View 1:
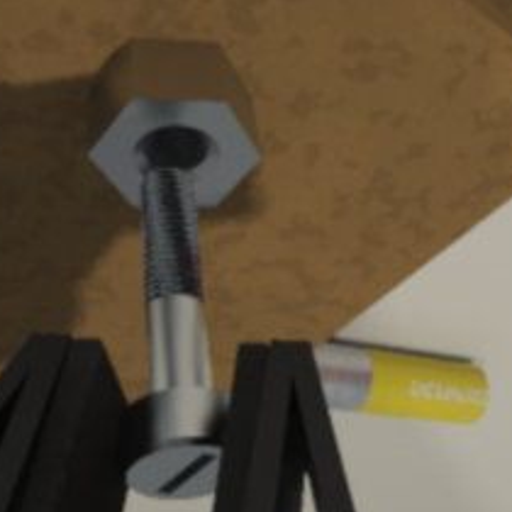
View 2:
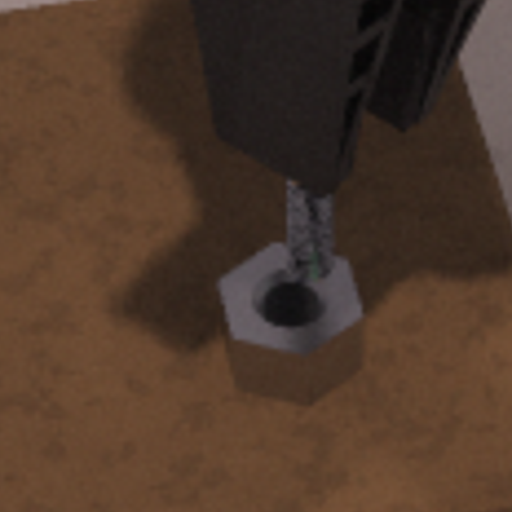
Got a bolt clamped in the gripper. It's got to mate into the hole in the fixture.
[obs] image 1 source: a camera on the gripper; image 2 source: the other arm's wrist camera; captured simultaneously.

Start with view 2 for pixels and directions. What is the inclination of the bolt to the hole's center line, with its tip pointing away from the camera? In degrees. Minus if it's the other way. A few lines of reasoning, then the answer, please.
Tip at x=310, y=266
10 mm back along its center line: x=310, y=203
If it were straight, that would be at x=307, y=201
The difference has a component of 2.0 px towards the camera
At about 7.07 px/mm, that's 2.0 / 7.07 = 0.3 mm
Its rear end leans asin(0.3 / 10) = 2° that way, so its tip points away from the camera
=> +2

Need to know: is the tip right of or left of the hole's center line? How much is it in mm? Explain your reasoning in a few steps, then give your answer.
Tip at x=310, y=266, hole at x=290, y=298
Gap along the axis ≈ 5.8 mm
Pushed straight in, it lands at x=311, y=302
Its miss has a component of 20.9 px right
Scale that way ≈ 9.13 px/mm
Offset = 20.9 / 9.13 = 2.3 mm
=> 2.3 mm right
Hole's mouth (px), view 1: x=176, y=156
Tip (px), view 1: x=166, y=185
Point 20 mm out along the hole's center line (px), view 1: x=189, y=324
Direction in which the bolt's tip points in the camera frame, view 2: [-0.05, 0.49, 0.87]
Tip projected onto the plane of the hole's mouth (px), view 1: x=164, y=141

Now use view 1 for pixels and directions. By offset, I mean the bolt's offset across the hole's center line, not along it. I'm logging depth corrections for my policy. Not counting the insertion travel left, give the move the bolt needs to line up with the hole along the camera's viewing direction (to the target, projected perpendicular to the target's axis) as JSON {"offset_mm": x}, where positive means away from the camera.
{"offset_mm": 2.1}

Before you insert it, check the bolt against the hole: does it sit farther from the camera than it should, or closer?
Closer

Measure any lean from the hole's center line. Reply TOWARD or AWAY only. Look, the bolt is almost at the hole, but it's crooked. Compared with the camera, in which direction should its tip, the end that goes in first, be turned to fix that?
TOWARD
